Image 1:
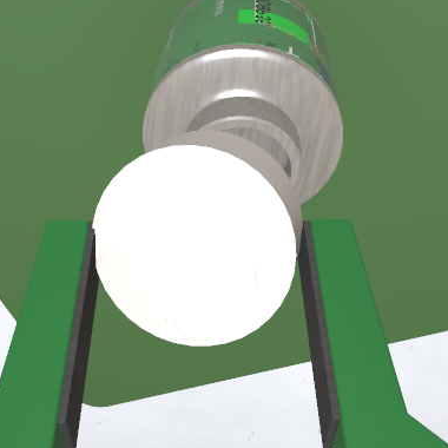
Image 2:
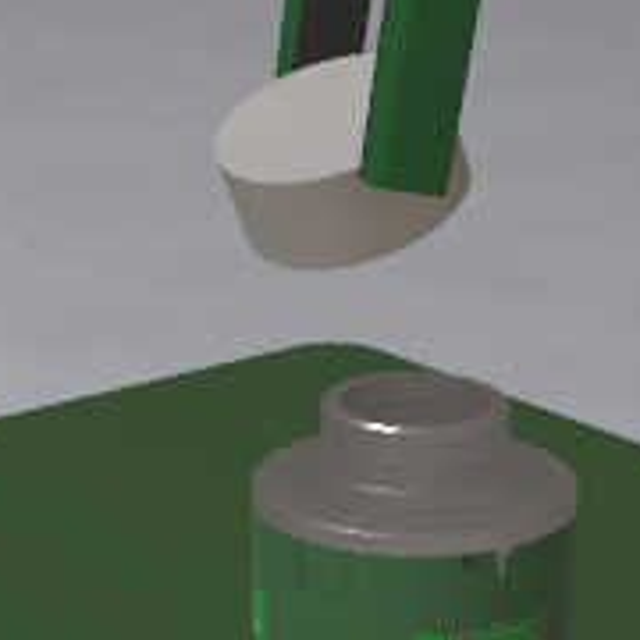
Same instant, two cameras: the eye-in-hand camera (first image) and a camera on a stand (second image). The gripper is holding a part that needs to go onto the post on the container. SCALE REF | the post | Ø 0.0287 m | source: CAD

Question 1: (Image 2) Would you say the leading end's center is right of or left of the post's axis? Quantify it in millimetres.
Left, 8.5 mm
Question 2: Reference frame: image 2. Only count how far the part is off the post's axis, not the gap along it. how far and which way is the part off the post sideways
8.5 mm left
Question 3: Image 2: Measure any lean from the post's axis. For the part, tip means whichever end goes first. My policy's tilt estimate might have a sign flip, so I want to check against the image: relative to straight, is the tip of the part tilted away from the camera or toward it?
The tip is tilted away from the camera.
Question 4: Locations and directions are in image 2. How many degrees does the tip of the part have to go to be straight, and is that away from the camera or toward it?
15°, toward the camera
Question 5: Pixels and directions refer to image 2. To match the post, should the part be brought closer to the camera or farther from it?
Farther
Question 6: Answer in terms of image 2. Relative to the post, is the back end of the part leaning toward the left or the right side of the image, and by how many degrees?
Toward the left side, 17 degrees
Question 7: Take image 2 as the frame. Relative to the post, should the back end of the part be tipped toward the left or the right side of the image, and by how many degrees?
Toward the right side, 17 degrees
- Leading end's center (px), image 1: (209,221)
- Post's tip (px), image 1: (240,170)
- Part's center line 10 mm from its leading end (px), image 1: (197,238)
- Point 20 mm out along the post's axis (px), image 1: (238,224)
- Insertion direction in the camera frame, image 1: [0.05, -0.51, 0.86]
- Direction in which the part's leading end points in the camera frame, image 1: [0.18, -0.16, 0.97]
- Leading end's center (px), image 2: (359,204)
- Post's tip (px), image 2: (416,399)
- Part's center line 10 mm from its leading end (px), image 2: (338,145)
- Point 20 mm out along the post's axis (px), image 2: (416,272)
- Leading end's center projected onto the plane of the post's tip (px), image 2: (359,416)
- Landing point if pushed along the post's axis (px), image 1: (218,130)
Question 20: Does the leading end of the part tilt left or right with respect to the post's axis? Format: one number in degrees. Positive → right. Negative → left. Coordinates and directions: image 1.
9
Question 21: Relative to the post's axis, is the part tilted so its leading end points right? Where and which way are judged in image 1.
Yes
